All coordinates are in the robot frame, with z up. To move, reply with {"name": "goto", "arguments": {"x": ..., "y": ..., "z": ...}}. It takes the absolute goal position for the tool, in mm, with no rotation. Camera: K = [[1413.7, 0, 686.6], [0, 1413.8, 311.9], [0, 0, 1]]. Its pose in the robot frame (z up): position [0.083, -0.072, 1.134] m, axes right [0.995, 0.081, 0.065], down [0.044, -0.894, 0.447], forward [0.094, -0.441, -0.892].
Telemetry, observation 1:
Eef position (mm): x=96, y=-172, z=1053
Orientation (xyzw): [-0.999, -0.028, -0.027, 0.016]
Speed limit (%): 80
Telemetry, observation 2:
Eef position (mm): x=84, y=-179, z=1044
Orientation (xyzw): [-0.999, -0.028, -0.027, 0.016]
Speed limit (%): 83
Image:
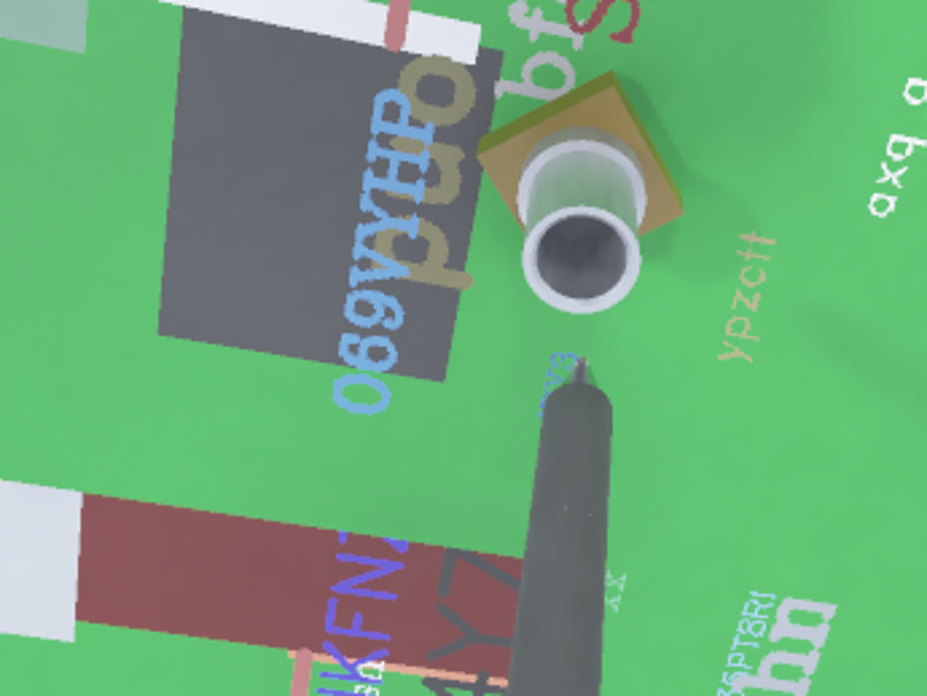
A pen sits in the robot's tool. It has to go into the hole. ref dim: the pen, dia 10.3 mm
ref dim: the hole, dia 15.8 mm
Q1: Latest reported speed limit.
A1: 83%
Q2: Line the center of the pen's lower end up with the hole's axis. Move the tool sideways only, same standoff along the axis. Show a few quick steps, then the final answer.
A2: Now at x=84, y=-179, z=1044
Move by x=0, y=5, z=0
x: 84 + 0 = 84
y: -179 + 5 = -174
z: 1044 + 0 = 1044
Final answer: {"name": "goto", "arguments": {"x": 84, "y": -174, "z": 1044}}
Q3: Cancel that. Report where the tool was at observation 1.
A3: x=96, y=-172, z=1053
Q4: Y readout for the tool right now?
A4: -179
